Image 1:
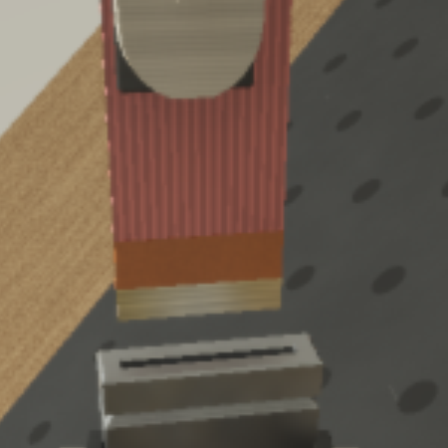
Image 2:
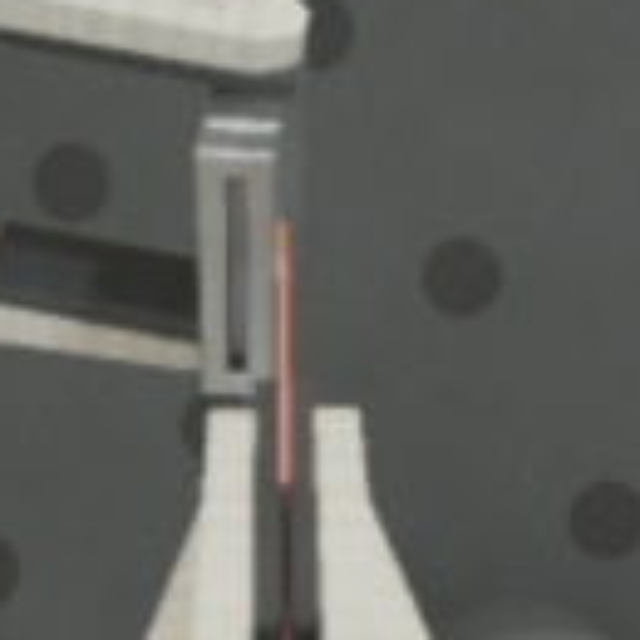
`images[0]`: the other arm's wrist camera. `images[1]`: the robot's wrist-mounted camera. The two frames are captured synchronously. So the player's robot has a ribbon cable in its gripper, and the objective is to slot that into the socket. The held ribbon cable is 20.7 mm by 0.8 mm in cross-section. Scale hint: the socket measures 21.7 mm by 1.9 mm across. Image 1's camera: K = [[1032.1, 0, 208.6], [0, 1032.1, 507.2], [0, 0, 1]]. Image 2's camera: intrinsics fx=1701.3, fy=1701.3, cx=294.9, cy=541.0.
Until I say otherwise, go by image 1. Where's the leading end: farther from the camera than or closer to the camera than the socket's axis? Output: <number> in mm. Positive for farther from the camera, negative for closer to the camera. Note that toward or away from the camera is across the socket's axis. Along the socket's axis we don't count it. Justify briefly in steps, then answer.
Image 1: leading end at (199, 313), socket at (209, 355)
Image 2: leading end at (282, 298), socket at (235, 281)
Let g be the gap along the axis, d the offset away from image 1's camera, and s the offset to the right in image 1
s ≈ -1.2 mm
In image 1 it looks 5.2 mm out along the axis: 0.86 g + 0.52 d = 5.2
In image 2 it looks 4.8 mm across the axis (right is positive): 1.0 d + 0.04 s = 4.8
Solving: g = 3.1 mm, d = 4.8 mm
So: 4.8
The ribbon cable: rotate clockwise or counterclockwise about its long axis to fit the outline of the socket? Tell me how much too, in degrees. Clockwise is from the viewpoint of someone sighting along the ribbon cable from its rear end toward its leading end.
1° clockwise
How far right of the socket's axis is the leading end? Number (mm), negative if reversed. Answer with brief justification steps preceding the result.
Leading end at (199, 313), socket at (209, 355)
Gap along the axis ≈ 3.2 mm
Pushed straight in, it lands at (199, 335)
Its miss has a component of 9.3 px left
Scale that way ≈ 7.96 px/mm
Offset = 9.3 / 7.96 = 1.2 mm
So: -1.2
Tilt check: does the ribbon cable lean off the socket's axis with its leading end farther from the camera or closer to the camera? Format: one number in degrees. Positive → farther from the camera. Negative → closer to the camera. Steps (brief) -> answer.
Leading end at (199, 313)
20 mm back along its center line: (198, 150)
If it were straight, that would be at (199, 155)
The difference has a component of 6.6 px farther from the camera
At about 3.25 px/mm, that's 6.6 / 3.25 = 2.0 mm
Its rear end leans asin(2.0 / 20) = 6° that way, so its leading end points closer to the camera
So: -6
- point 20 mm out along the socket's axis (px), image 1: (209, 200)
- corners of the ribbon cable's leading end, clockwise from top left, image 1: (117, 318), (278, 305), (280, 308), (118, 321)
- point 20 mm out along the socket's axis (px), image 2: (209, 395)
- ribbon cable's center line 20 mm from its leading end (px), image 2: (284, 418)
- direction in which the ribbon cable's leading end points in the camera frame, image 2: [-0.01, -0.63, 0.77]
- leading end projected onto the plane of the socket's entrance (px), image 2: (285, 281)
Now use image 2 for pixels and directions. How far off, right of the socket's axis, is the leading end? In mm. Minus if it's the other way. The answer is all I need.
4.8
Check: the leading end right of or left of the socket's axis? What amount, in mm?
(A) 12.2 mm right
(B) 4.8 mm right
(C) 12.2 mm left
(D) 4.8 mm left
B
